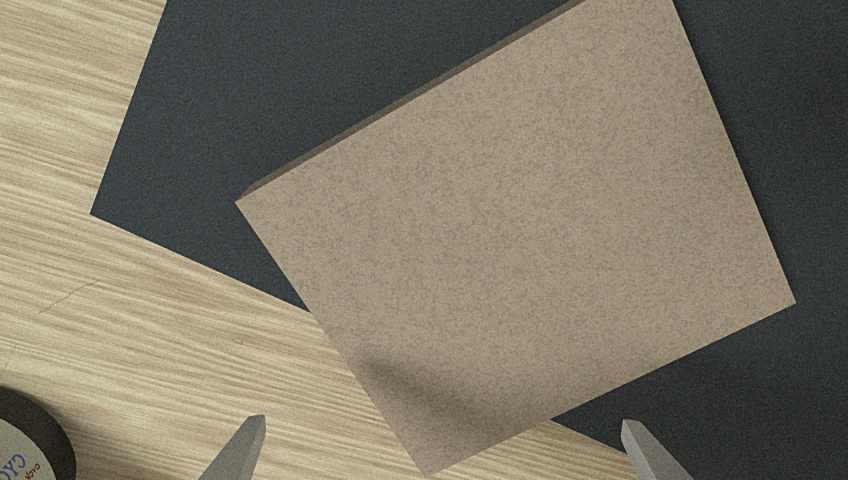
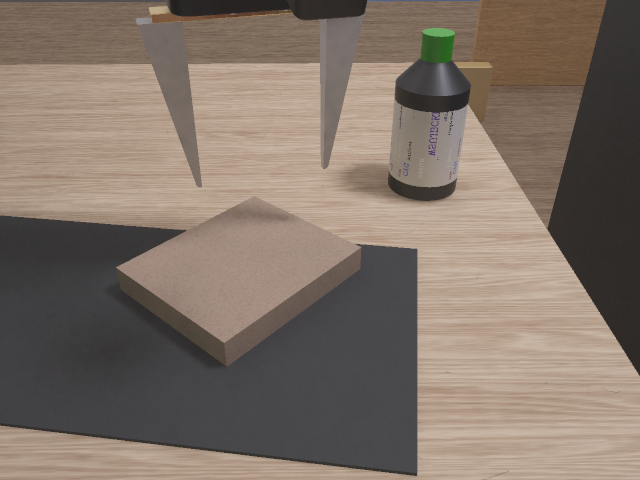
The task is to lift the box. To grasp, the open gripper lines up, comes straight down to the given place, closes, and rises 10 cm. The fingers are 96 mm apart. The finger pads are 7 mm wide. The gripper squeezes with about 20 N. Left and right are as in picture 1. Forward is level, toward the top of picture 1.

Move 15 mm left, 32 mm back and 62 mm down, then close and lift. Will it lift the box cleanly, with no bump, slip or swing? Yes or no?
No

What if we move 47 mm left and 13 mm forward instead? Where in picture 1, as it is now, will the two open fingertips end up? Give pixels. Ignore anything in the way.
(80, 381) and (448, 386)
